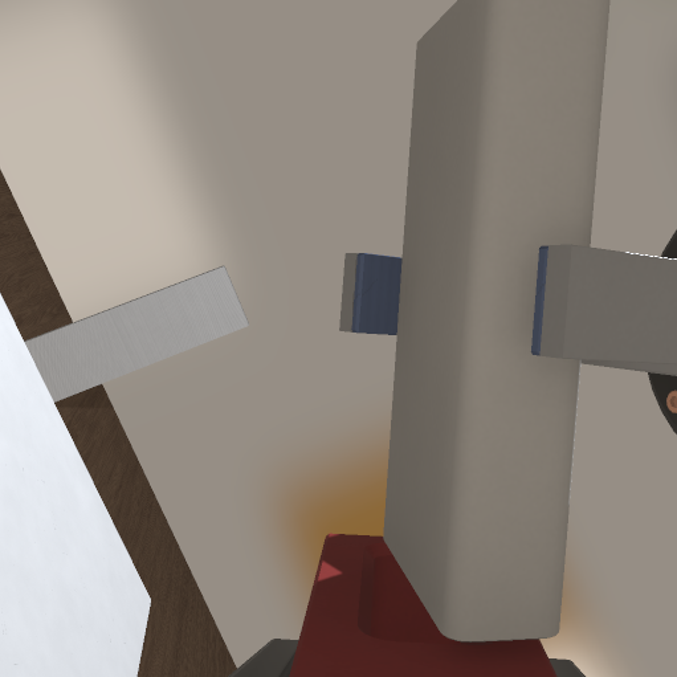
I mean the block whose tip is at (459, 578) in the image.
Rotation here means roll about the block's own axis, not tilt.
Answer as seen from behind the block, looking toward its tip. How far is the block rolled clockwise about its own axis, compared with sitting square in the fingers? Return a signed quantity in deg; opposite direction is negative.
19
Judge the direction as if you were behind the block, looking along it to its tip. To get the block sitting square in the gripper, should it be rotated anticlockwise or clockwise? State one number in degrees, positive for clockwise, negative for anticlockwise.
-19
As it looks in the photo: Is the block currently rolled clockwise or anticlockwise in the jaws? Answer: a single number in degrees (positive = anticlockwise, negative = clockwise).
-19
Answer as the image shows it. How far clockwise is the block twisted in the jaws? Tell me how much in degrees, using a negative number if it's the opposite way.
19
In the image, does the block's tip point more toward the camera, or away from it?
away
